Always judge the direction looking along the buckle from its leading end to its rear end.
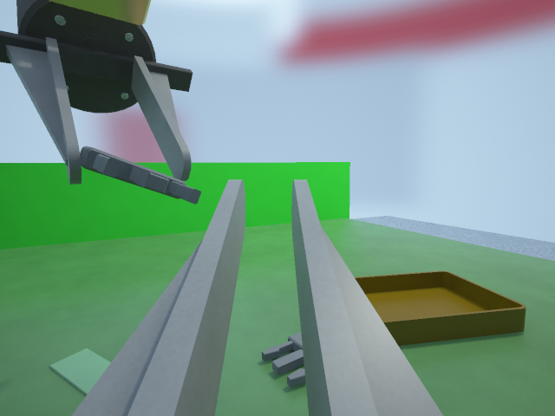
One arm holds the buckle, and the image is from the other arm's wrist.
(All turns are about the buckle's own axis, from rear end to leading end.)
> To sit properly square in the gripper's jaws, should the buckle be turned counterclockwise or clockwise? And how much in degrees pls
22° counterclockwise
